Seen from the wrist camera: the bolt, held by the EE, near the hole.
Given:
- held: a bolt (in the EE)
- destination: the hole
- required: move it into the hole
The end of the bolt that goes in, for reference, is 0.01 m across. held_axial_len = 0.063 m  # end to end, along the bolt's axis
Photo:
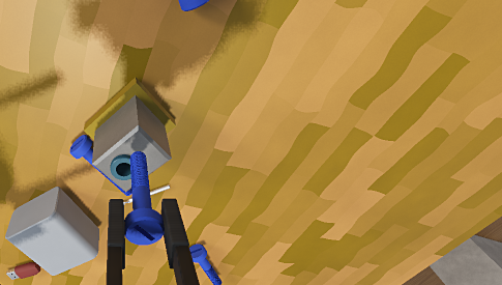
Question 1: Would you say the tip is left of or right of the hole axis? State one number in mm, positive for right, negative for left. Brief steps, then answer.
Tip at [138, 157], hole at [124, 169]
Gap along the axis ≈ 6.9 mm
Pushed straight in, it lands at [137, 151]
Its miss has a component of 14.4 px right
Scale that way ≈ 1.59 px/mm
Offset = 14.4 / 1.59 = 9.1 mm
Answer: +9.1
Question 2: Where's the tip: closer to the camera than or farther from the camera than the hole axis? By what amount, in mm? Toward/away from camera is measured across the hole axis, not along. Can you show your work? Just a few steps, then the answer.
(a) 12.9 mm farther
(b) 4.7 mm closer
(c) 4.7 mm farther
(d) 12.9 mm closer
Tip at [138, 157], hole at [124, 169]
Gap along the axis ≈ 6.9 mm
Pushed straight in, it lands at [137, 151]
Its miss has a component of 17.2 px closer to the camera
Scale that way ≈ 1.33 px/mm
Offset = 17.2 / 1.33 = 12.9 mm
Answer: d
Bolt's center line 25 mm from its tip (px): [140, 183]
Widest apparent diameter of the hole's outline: 17 px
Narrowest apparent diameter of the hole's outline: 14 px
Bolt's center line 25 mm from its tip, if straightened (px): [140, 183]
